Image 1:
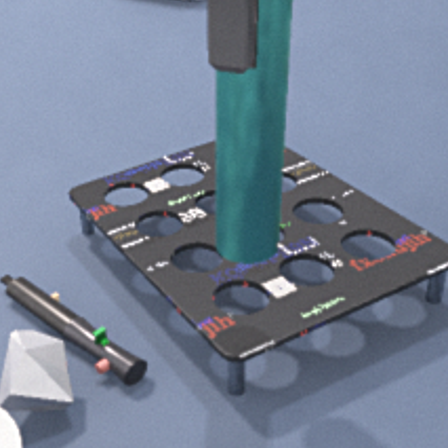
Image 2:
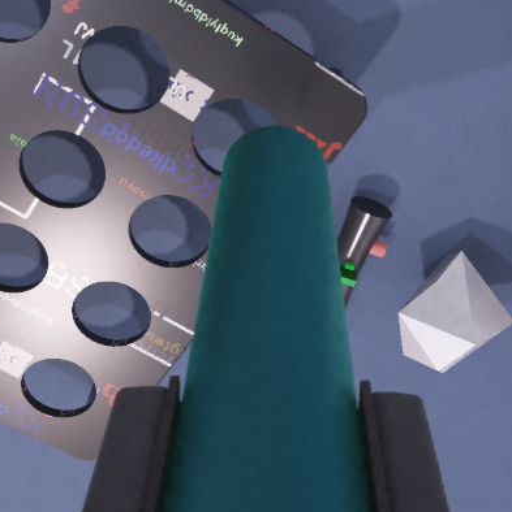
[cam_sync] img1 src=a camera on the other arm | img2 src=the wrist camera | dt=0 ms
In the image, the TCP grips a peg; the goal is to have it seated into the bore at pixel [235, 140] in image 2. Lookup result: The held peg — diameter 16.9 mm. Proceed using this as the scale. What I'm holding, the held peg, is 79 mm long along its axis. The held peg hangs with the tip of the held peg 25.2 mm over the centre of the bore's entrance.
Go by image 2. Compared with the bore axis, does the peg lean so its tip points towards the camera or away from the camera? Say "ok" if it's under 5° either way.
ok
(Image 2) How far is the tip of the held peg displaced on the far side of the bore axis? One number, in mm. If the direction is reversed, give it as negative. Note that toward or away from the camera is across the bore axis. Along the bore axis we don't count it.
-5.5
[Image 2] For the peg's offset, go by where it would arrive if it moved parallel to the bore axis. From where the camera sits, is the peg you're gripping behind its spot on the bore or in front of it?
In front
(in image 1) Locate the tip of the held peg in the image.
(247, 245)
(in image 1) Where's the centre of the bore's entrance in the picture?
(240, 296)
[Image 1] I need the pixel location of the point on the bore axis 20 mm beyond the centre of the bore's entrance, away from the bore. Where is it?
(241, 242)
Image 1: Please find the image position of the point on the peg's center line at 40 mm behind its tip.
(250, 110)
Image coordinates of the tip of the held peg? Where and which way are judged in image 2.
(274, 174)
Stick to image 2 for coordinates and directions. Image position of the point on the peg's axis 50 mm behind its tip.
(269, 379)
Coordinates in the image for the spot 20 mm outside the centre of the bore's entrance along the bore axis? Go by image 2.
(228, 186)
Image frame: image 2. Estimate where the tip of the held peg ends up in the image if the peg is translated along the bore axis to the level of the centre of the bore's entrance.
(277, 117)
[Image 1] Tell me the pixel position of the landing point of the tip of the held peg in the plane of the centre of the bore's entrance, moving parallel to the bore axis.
(246, 316)
